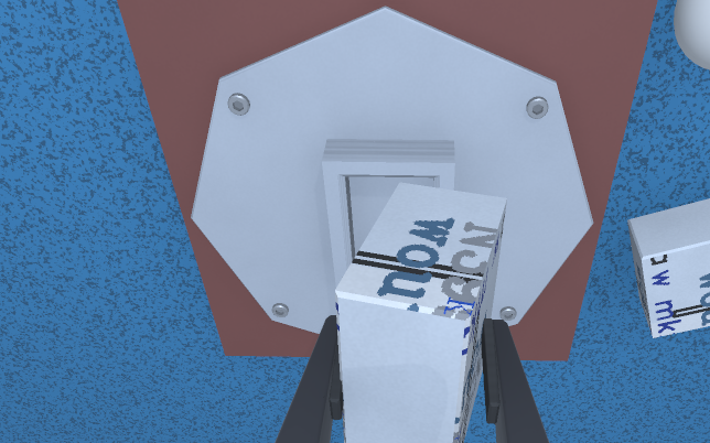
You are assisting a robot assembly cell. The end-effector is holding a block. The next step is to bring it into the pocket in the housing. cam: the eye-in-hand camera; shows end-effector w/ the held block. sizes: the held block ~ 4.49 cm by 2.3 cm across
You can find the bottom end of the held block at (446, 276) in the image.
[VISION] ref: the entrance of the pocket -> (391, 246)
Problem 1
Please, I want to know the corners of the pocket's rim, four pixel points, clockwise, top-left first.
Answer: (344, 180), (433, 181), (430, 302), (355, 301)
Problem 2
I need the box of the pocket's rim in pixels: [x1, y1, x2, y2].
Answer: [344, 180, 433, 302]
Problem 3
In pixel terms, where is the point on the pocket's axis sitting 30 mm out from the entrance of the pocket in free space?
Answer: (386, 312)
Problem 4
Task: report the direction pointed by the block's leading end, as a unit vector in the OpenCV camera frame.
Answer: [0.25, -0.62, 0.75]
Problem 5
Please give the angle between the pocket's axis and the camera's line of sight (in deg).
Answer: 38.1
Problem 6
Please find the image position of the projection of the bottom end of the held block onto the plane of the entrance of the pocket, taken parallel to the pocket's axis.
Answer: (444, 168)
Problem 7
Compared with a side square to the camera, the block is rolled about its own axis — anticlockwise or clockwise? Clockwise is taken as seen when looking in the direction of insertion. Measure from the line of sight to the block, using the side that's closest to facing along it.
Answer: Anticlockwise
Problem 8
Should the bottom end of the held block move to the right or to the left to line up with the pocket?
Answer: Left
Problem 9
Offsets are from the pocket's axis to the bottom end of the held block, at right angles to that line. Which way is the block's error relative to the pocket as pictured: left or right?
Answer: Right
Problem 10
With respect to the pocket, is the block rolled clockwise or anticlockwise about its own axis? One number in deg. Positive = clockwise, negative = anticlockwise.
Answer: 0.9
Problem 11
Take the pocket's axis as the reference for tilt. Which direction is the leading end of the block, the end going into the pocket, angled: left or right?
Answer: right
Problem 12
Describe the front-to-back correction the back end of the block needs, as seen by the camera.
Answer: Leaning away from the camera
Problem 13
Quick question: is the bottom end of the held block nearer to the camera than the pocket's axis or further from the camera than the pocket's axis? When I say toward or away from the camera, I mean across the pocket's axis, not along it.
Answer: Nearer
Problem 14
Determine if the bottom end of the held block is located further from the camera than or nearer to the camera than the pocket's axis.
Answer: Nearer
